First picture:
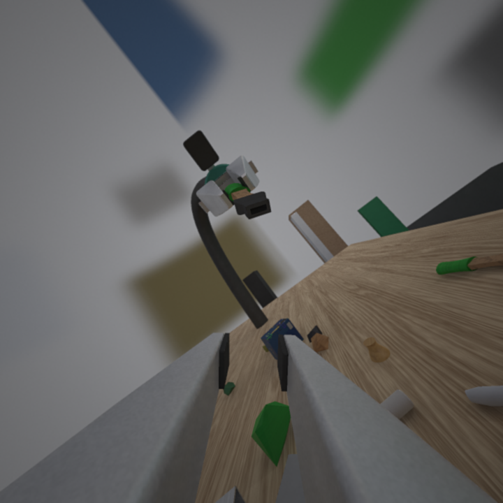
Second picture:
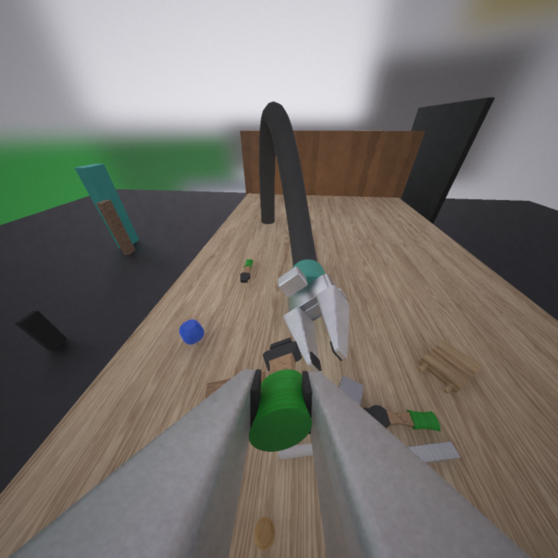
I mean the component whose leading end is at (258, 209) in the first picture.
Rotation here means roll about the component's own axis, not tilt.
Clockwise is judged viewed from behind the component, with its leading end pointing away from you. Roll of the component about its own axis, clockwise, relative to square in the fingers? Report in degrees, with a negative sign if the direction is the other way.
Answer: -21
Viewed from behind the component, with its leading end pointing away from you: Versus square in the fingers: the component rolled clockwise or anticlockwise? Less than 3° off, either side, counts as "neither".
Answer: Anticlockwise
